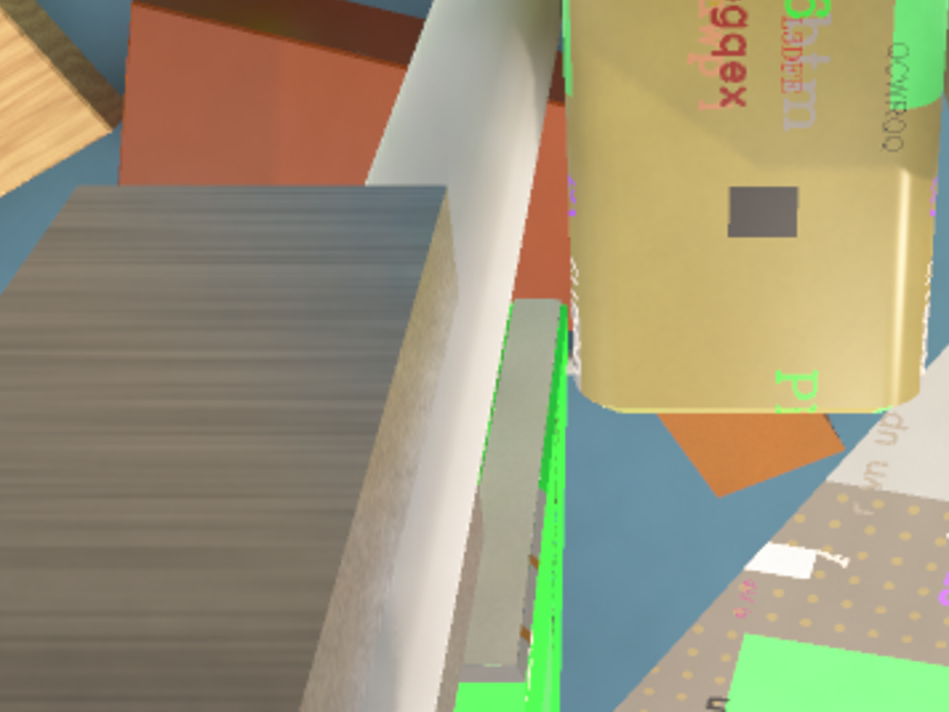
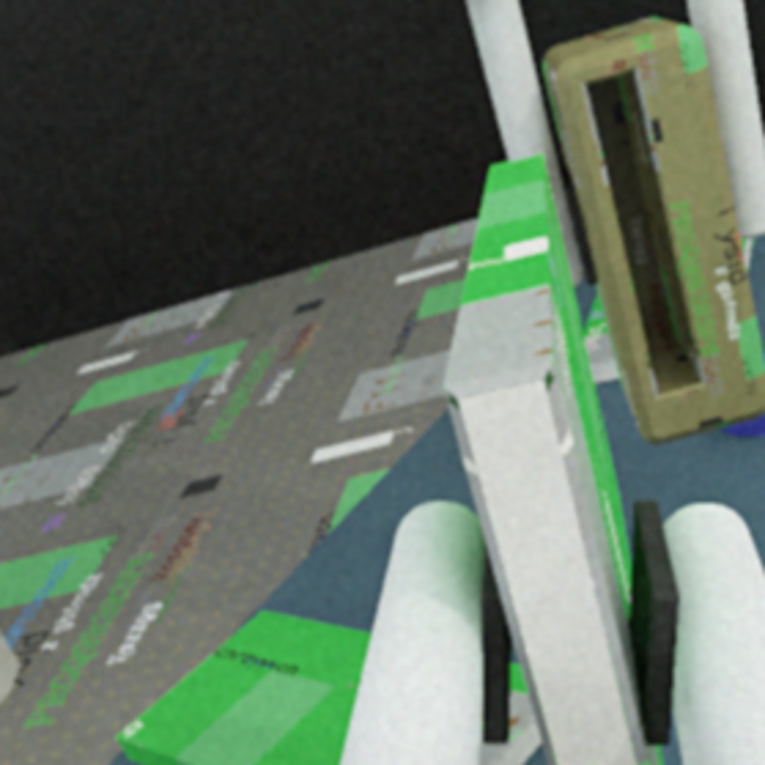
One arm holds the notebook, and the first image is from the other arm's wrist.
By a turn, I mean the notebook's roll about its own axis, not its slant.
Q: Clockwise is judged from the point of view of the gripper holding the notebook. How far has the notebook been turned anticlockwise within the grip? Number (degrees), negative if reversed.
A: 14
